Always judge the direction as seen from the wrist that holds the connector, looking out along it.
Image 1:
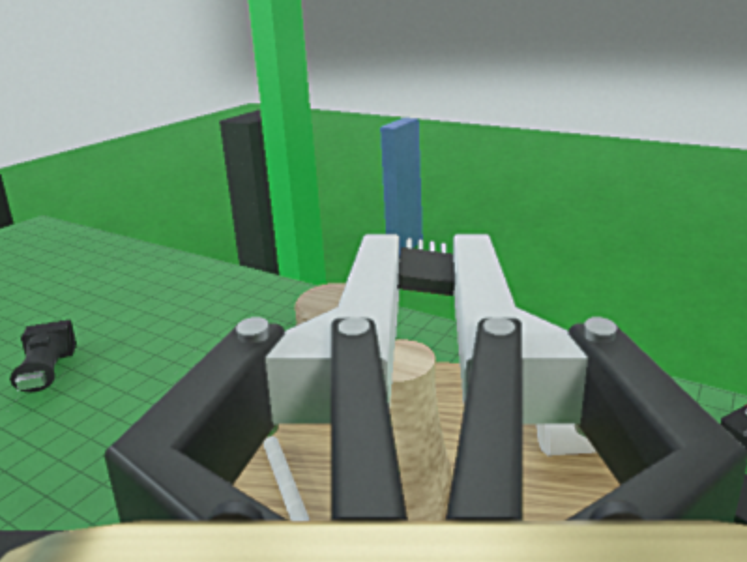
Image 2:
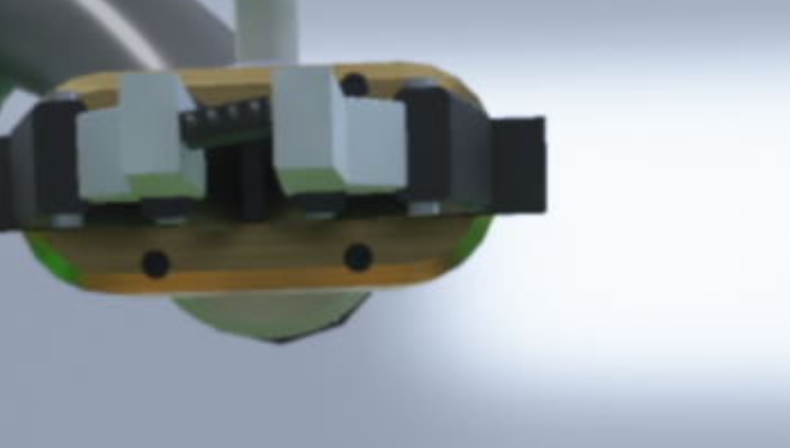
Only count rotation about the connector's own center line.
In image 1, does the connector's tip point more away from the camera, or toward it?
away
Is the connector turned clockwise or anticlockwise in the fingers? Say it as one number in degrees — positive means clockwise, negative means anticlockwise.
9
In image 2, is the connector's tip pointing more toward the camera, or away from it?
toward
